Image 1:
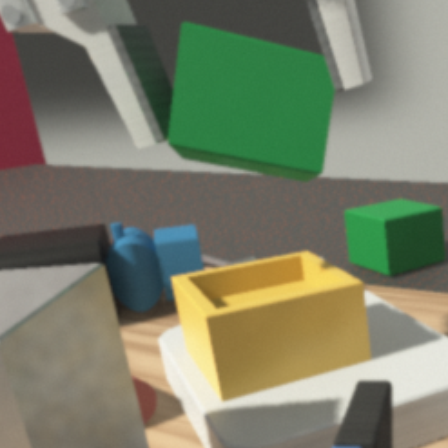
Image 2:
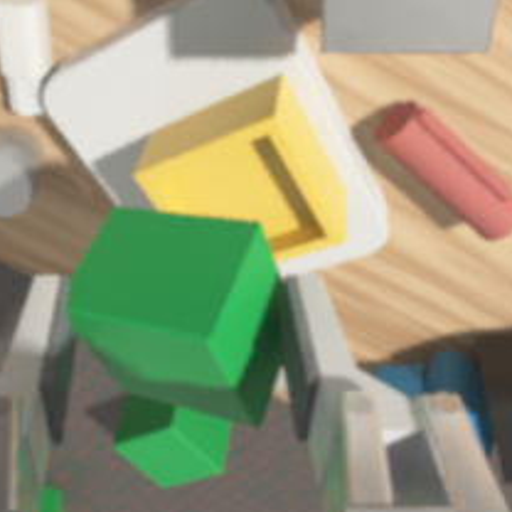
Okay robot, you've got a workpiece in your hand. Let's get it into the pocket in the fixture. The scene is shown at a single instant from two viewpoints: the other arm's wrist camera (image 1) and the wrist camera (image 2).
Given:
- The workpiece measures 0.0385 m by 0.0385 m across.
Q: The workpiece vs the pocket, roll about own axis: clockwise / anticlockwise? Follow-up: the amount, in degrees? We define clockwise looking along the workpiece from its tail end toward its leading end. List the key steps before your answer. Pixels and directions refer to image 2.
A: Across its leading end, its midline runs from [146, 253] to [279, 272]
Matched to the pocket, that would run from [155, 264] to [271, 259]
So it's rolled about 16° clockwise
Answer: 16° clockwise

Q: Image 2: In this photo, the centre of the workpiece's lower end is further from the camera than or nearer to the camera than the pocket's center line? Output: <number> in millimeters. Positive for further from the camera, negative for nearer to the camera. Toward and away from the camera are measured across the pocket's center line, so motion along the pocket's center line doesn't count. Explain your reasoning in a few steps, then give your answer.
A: Image 2: leading end at [209, 262], pocket at [239, 209]
Image 1: leading end at [246, 166], pocket at [263, 279]
Let g be the gap along the axis, d the offset away from image 2's camera, and s the offset to the right in image 2
s ≈ -4.8 mm
In image 2 it looks 14.3 mm out along the axis: 0.61 g + 0.79 d + 0.02 s = 14.3
In image 1 it looks 32.1 mm out along the axis: 0.96 g + 0.25 d + 0.11 s = 32.1
Solving: g = 36.6 mm, d = -10.0 mm
Answer: -10.0

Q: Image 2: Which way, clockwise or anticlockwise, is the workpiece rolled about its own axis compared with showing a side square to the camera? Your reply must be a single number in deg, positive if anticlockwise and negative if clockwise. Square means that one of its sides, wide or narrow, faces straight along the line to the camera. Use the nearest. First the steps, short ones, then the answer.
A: Across its leading end, its midline runs from [146, 253] to [279, 272]
Square to the camera, that would run from [141, 230] to [277, 294]
So it's rolled about 32° anticlockwise
Answer: 32

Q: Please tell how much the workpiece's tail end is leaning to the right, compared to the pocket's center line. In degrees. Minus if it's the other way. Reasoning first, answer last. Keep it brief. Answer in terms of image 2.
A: Leading end at [209, 262]
30 mm back along its center line: [159, 368]
If it were straight, that would be at [186, 356]
The difference has a component of 24.5 px to the left
At about 4.62 px/mm, that's 24.5 / 4.62 = 5.3 mm
Its tail end leans asin(5.3 / 30) = 10° that way, so its leading end points to the right
Answer: -10

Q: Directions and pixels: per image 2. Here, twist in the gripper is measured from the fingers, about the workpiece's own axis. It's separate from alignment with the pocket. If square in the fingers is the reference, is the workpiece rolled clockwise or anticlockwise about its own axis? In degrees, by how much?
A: 21° anticlockwise

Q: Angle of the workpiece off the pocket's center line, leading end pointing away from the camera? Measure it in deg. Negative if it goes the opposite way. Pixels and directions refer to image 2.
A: -17

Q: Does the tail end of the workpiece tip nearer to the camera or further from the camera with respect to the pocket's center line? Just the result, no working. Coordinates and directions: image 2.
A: Further
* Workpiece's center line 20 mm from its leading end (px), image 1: [256, 95]
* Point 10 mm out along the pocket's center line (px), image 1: [258, 248]
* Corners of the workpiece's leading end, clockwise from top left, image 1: [170, 147], [318, 175], [306, 182], [182, 159]
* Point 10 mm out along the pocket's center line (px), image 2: [234, 230]
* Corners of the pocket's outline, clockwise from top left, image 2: [151, 181], [268, 133], [328, 237], [215, 272]
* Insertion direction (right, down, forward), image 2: [0.21, -0.60, 0.77]
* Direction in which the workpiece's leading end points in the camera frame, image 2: [0.40, -0.75, 0.53]
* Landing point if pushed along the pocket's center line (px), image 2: [229, 178]
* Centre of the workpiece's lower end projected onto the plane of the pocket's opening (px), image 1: [266, 289]
